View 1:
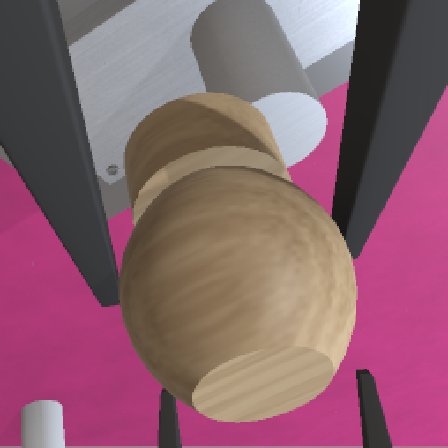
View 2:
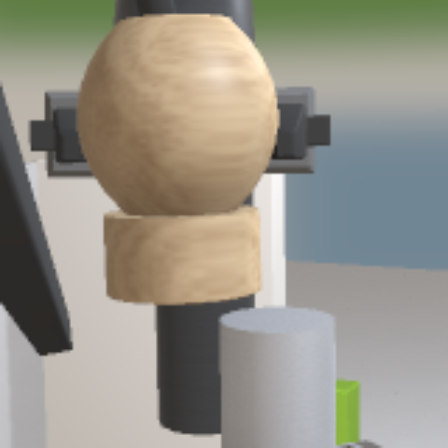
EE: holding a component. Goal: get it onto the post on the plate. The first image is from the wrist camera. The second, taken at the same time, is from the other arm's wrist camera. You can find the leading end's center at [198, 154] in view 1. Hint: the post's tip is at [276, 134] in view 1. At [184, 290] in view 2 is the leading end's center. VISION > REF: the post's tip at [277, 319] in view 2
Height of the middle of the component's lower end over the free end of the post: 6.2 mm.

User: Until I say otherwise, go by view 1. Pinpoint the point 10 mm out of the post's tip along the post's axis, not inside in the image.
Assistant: [288, 161]
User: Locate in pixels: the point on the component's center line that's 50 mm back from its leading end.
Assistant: [248, 333]
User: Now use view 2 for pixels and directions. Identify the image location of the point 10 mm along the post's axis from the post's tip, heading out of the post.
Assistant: [276, 275]
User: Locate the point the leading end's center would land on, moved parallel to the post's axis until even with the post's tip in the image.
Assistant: [184, 317]
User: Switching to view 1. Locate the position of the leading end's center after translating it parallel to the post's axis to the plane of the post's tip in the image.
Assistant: [193, 136]
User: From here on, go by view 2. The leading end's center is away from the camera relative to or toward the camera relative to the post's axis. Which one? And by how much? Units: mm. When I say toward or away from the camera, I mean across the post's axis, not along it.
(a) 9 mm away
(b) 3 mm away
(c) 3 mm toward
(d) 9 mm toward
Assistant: b
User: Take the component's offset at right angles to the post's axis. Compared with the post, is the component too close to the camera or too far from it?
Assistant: Too far
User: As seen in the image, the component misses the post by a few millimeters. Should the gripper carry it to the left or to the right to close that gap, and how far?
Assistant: To the right, 21 mm
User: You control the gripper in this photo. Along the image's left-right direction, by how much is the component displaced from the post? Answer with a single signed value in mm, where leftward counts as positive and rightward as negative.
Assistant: +21 mm
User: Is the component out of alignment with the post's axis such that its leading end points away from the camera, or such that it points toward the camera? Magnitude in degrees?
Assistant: Toward, 1.8°
